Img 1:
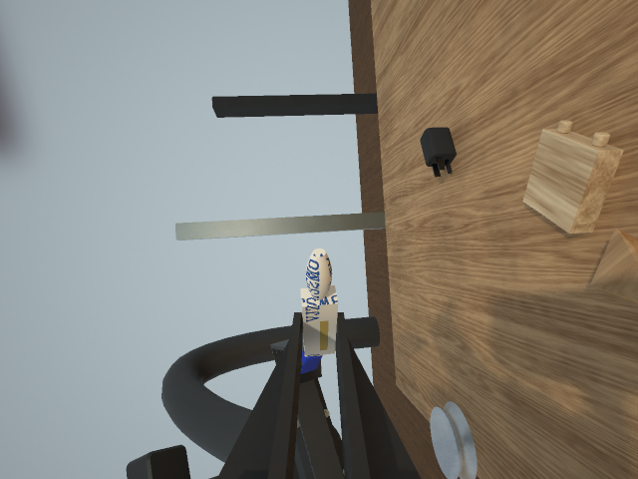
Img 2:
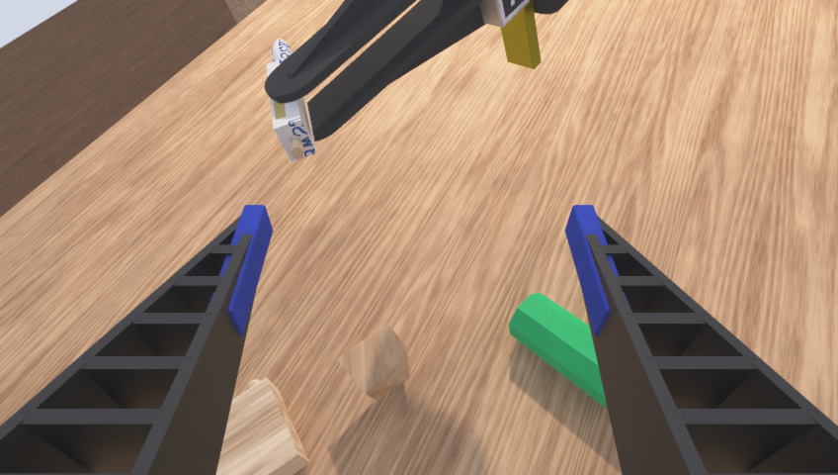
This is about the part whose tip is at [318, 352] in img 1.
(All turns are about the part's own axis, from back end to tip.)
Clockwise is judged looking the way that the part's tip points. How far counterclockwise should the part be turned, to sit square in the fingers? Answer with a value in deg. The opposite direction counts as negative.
-7
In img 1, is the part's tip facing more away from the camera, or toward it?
Away
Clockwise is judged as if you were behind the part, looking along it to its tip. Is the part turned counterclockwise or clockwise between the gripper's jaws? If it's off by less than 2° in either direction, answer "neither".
Counterclockwise
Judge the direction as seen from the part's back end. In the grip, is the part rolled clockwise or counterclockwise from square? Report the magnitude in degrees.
7° counterclockwise
